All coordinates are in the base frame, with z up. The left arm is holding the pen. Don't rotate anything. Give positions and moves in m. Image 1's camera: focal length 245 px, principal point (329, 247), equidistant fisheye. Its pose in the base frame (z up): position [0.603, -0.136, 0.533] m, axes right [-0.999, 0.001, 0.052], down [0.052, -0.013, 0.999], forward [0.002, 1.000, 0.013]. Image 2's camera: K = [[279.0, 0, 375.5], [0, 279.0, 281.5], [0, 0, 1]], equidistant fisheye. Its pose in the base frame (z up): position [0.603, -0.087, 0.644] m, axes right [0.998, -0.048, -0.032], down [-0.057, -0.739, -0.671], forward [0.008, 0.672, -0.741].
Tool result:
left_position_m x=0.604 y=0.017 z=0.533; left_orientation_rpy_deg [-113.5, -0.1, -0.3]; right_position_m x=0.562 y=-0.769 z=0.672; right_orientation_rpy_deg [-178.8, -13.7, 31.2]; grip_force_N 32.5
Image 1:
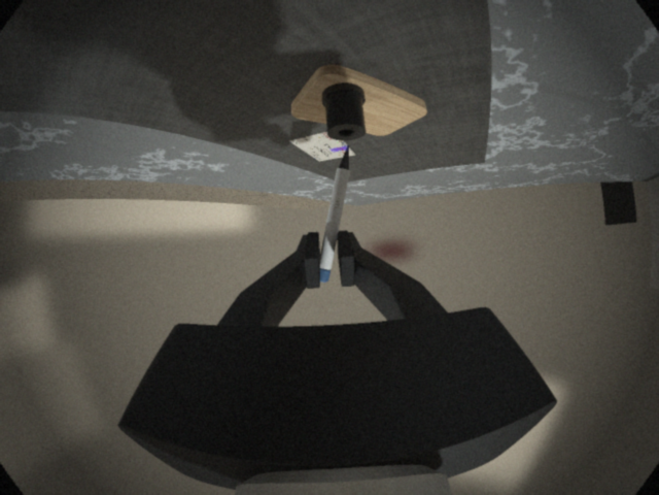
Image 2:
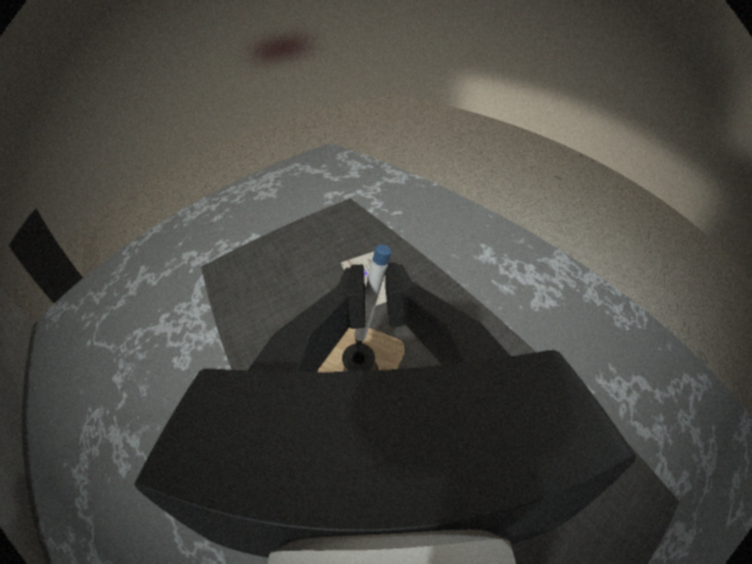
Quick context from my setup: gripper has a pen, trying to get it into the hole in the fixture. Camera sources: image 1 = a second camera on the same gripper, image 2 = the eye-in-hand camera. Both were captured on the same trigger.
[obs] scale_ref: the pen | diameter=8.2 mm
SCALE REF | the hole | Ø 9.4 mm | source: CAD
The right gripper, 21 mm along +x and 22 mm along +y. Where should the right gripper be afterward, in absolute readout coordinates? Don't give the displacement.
x=0.583 y=-0.747 z=0.672
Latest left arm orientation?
[-113.5, -0.1, -0.3]
